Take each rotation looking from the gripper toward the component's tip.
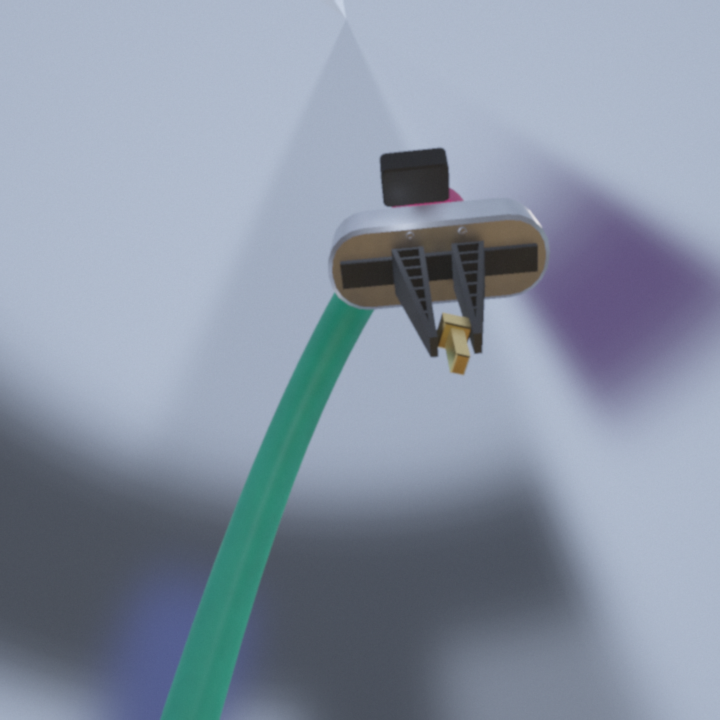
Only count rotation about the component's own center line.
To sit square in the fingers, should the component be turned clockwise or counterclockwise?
Clockwise
